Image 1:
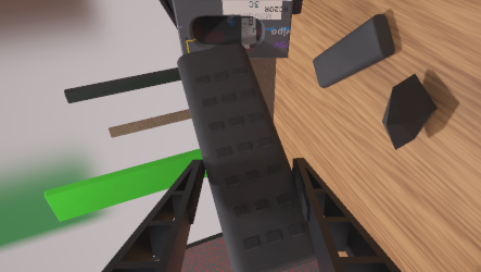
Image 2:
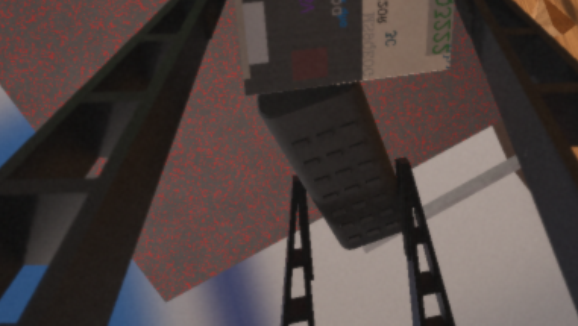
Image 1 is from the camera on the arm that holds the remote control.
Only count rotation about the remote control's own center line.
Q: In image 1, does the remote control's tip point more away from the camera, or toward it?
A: Away
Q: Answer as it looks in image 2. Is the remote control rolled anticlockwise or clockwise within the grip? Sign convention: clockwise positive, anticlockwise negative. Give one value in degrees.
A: -2
